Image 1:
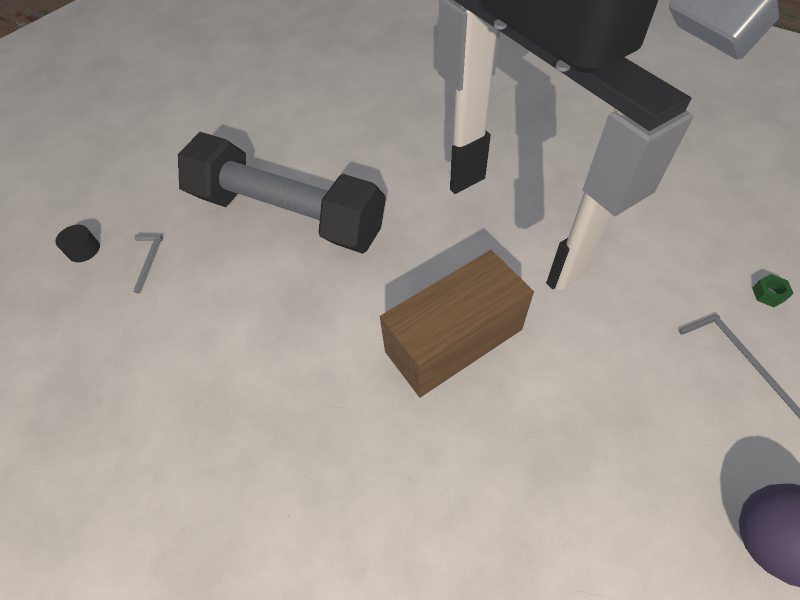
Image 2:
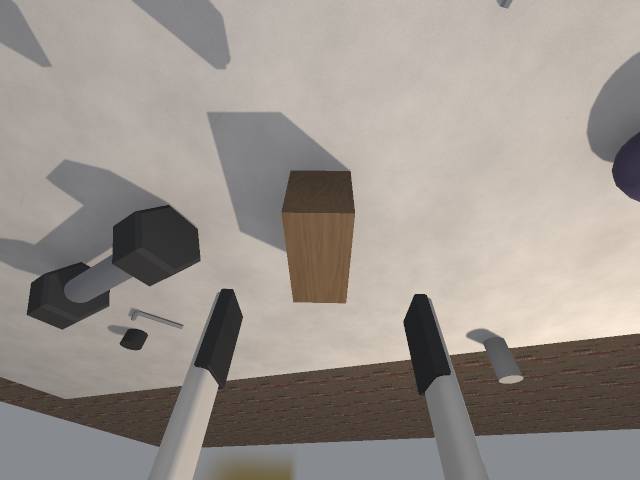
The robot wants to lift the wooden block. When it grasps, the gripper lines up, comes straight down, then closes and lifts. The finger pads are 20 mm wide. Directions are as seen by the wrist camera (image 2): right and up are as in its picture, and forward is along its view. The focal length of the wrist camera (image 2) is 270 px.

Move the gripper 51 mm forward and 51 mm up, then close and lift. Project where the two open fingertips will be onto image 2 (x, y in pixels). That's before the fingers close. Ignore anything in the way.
[262, 205] and [381, 208]

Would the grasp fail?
No.

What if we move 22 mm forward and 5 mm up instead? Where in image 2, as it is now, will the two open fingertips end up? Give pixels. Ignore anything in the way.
[251, 284] and [394, 287]

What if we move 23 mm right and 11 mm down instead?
[290, 327] and [460, 332]
